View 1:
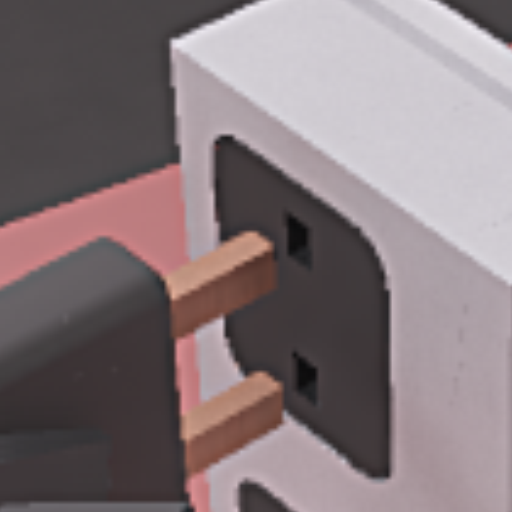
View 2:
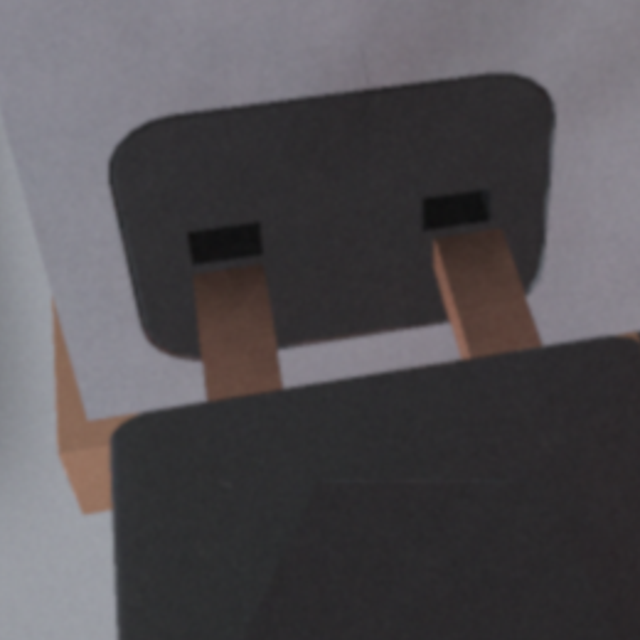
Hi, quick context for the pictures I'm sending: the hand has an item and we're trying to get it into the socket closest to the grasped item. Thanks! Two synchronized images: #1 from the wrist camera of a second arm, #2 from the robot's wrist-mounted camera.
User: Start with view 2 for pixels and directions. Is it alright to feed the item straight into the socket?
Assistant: Yes. It's lined up and straight, so push it straight in.
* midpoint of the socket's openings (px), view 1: (302, 312)
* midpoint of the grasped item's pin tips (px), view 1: (271, 328)
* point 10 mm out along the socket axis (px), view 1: (236, 348)
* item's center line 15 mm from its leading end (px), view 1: (170, 383)
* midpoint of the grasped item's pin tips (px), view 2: (349, 262)
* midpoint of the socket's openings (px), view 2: (342, 226)
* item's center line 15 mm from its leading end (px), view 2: (379, 389)
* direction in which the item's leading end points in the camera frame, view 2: [-0.21, -0.66, 0.72]
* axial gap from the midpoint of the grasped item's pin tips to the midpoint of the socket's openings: 4.7 mm
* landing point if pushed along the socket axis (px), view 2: (342, 227)
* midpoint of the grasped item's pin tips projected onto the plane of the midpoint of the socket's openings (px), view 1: (302, 311)
